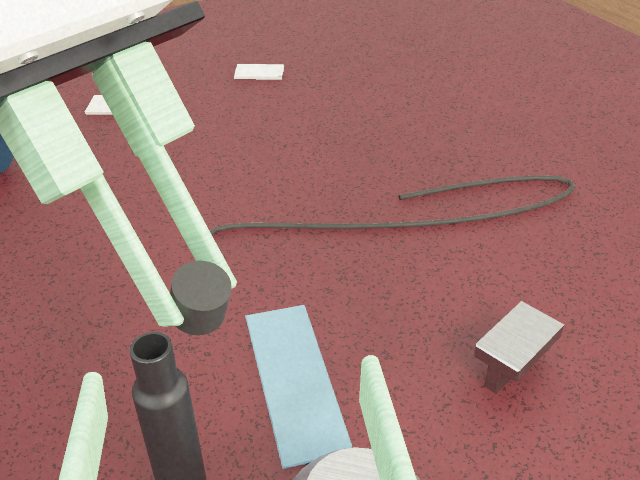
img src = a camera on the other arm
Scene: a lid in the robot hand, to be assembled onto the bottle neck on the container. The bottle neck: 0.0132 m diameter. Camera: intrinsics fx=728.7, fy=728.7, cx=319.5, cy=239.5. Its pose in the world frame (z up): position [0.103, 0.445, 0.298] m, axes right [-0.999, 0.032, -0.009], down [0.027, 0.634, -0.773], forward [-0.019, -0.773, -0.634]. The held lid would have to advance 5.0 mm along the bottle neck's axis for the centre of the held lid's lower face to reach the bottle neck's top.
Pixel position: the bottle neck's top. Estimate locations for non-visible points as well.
(150, 346)
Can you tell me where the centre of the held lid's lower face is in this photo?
(197, 310)
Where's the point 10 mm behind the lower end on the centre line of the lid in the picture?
(200, 294)
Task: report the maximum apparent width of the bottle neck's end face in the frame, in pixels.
43
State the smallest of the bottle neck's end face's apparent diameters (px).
30
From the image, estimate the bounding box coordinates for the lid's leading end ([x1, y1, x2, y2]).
[168, 287, 225, 335]
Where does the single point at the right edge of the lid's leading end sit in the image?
(224, 307)
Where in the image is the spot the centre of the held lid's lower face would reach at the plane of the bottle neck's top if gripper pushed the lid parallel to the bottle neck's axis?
(198, 321)
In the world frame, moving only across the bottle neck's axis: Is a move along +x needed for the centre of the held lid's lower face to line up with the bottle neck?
yes
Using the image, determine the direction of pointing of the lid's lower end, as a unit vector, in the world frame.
[0.23, -0.23, -0.95]
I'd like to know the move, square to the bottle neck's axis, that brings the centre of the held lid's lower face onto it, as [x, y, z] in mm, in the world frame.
[14.1, 10.2, 0.0]
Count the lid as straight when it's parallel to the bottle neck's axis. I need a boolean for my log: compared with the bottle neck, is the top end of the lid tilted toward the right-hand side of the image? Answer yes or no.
yes
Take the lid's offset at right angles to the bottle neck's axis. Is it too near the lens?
No
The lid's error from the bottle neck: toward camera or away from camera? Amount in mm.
Away from camera, 6.3 mm.
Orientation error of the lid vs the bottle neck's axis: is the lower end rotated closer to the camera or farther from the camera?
farther
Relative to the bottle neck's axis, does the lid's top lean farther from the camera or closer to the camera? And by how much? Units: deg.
16° closer
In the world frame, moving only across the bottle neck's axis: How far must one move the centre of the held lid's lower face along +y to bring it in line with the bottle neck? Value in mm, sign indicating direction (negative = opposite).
+10.2
